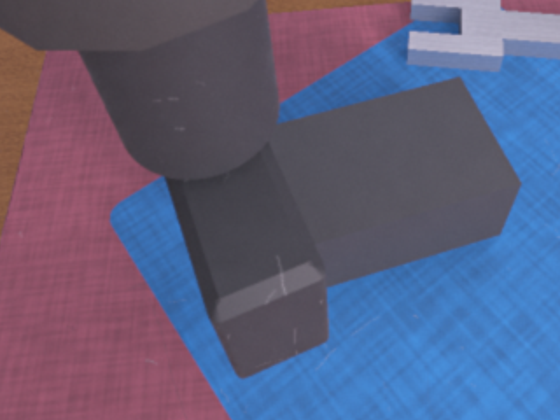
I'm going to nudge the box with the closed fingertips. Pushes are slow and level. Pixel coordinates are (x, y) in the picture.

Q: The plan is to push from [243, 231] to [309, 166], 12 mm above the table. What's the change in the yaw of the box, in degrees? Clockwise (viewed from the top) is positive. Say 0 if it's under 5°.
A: 12
